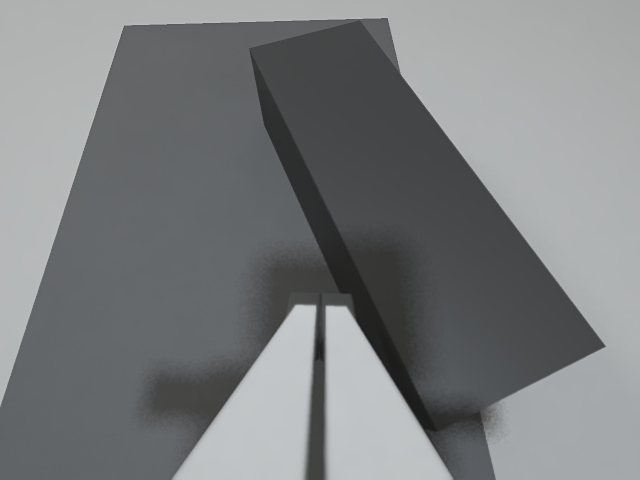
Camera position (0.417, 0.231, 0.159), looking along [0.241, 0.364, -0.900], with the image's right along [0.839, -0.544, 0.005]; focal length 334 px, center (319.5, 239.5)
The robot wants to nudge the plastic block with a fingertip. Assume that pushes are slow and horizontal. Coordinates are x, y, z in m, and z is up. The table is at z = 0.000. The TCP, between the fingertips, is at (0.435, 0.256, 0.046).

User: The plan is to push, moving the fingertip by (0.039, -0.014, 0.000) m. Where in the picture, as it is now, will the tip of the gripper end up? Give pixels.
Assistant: (433, 276)

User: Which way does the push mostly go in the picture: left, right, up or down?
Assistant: right

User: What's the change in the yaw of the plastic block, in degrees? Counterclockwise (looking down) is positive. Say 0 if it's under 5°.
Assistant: 18

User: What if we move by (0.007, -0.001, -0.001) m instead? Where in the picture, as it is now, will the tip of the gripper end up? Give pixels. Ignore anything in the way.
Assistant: (340, 294)

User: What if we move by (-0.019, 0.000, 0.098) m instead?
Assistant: (88, 53)

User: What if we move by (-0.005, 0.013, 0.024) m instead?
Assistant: (281, 252)

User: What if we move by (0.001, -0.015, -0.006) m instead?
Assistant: (346, 342)

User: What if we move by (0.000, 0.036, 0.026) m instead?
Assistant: (259, 185)

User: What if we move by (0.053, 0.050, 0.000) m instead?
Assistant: (360, 142)
